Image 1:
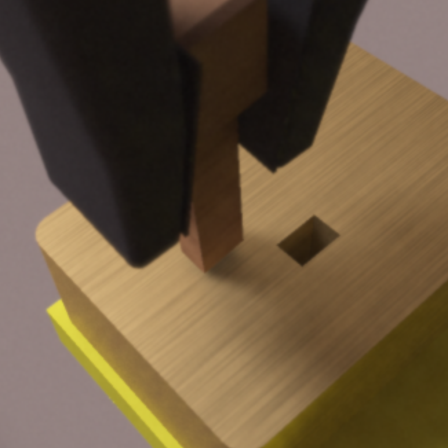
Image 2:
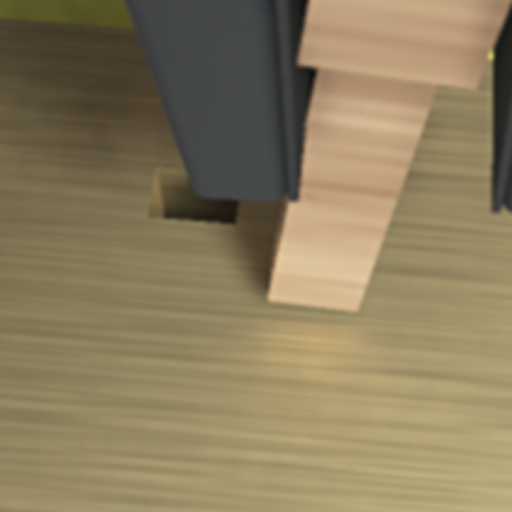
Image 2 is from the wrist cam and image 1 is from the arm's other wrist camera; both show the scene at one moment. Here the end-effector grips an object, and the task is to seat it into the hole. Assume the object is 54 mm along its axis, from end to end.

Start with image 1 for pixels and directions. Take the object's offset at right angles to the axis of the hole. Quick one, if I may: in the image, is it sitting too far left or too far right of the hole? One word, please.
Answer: left

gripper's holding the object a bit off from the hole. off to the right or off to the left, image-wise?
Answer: to the left

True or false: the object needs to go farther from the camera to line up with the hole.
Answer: True

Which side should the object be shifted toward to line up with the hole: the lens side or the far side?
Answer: the far side

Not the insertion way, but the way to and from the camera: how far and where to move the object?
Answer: 2.7 mm farther from the camera

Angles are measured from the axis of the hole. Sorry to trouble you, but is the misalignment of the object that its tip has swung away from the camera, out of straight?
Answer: Yes
